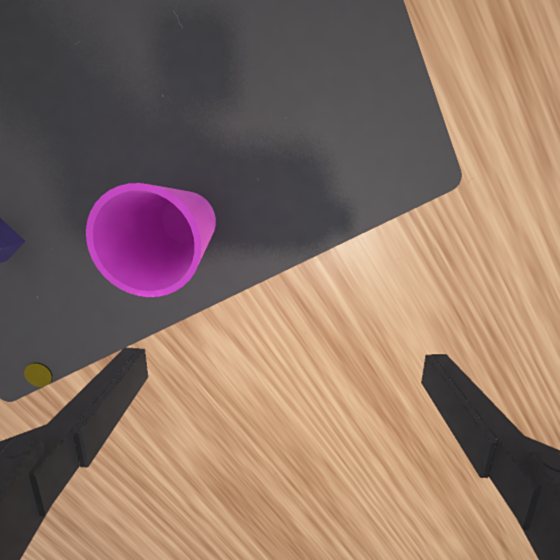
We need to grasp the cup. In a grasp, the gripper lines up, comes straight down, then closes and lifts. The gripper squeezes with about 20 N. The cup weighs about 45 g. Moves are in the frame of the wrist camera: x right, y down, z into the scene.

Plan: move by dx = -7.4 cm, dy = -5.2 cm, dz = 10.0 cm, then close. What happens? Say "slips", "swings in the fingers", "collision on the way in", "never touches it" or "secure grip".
secure grip

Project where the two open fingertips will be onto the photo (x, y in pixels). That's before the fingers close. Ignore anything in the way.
[90, 242] and [238, 244]

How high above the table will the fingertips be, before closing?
5.0 cm

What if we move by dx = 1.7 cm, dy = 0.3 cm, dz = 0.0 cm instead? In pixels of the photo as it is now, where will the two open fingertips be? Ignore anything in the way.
[196, 372] and [471, 378]

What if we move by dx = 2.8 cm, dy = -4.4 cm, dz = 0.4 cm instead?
[231, 236] and [498, 240]

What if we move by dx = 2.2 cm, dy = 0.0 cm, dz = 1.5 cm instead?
[220, 353] and [464, 358]

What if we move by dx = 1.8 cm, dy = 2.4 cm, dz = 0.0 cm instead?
[201, 432] and [477, 439]

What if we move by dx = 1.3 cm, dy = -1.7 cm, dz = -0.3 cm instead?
[183, 314] and [466, 320]

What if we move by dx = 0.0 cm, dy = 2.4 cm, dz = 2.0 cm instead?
[166, 410] and [401, 415]

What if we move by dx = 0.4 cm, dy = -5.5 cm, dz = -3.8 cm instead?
[100, 163] and [507, 168]

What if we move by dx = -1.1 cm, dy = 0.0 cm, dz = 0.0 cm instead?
[113, 362] and [388, 368]
